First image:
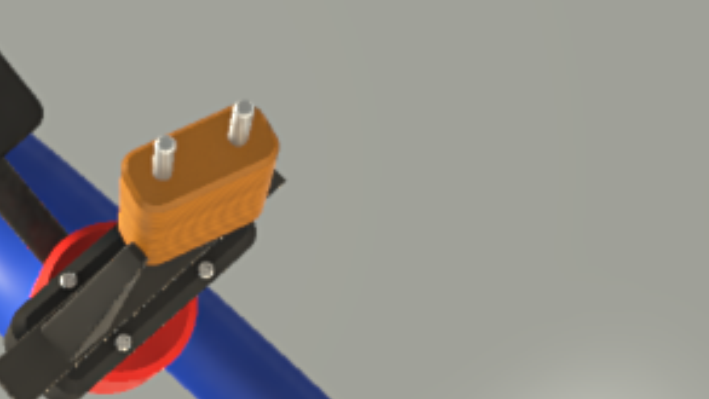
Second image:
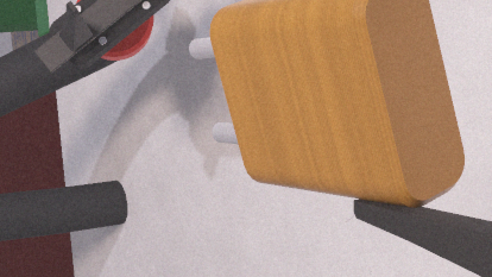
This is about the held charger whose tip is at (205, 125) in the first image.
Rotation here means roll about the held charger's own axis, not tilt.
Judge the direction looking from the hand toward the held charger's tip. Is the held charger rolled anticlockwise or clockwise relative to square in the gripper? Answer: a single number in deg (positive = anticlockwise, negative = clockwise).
16.3
